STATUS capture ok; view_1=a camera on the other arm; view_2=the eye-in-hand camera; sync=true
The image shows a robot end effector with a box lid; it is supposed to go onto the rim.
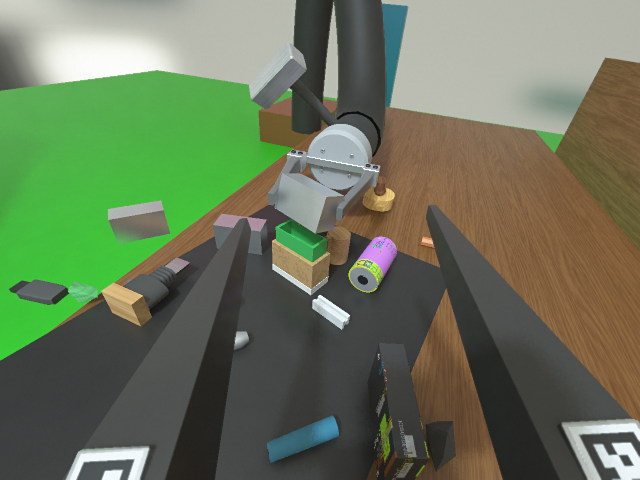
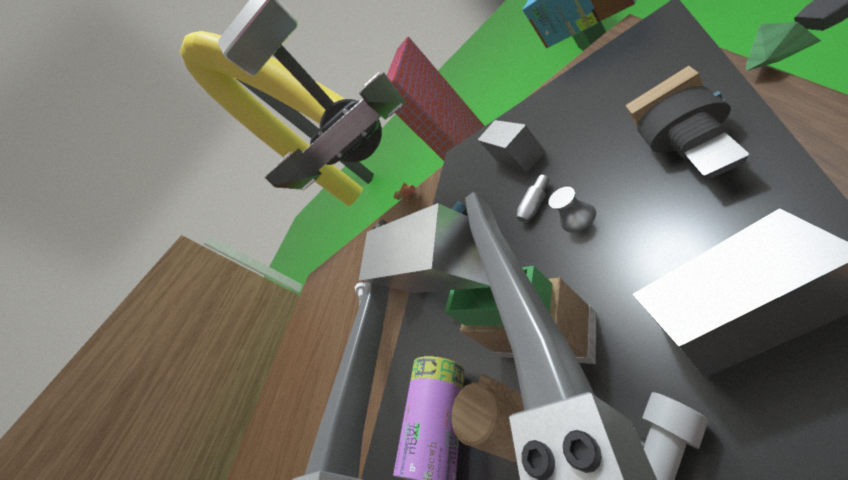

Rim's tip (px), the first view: (301, 232)
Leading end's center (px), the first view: (303, 218)
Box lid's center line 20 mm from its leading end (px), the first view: (308, 198)
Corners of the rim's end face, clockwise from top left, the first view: (275, 226), (290, 219), (327, 239), (313, 248)
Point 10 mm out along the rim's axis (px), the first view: (301, 224)
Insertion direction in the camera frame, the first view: [-0.08, 0.80, 0.59]
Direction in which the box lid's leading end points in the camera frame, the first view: [-0.29, 0.87, 0.39]
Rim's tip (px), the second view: (485, 291)
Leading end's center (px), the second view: (451, 264)
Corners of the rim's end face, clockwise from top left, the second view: (453, 278), (533, 265), (528, 307), (444, 312)
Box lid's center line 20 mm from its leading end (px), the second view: (418, 254)
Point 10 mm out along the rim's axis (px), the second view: (472, 281)
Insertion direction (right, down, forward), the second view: [0.70, 0.54, 0.47]
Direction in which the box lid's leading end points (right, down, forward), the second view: [0.77, 0.27, 0.57]
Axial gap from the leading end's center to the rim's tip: 2.06 cm
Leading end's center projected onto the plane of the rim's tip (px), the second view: (477, 285)
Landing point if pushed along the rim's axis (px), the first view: (302, 237)
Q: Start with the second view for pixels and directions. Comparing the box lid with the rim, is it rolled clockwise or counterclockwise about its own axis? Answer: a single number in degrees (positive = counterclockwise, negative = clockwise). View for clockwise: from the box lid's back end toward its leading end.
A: -3.0
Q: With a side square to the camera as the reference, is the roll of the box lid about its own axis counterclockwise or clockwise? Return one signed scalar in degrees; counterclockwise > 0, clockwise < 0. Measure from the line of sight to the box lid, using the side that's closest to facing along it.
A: 18.3
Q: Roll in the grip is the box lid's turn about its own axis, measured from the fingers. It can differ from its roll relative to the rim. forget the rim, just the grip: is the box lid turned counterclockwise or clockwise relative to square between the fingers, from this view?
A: clockwise
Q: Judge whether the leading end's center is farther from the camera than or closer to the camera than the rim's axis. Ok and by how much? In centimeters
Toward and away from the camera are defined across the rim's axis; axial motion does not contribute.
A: 0.69 cm farther
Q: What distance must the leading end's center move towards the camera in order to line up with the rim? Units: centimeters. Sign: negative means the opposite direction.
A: 0.69
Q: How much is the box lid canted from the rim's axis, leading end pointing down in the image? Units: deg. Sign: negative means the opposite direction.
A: -15.1
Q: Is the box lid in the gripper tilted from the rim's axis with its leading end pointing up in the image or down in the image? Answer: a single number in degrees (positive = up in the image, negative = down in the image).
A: 15.1
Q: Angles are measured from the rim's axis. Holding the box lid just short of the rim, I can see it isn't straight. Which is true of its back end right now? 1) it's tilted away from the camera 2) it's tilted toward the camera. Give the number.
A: 2
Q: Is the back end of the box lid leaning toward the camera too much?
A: Yes
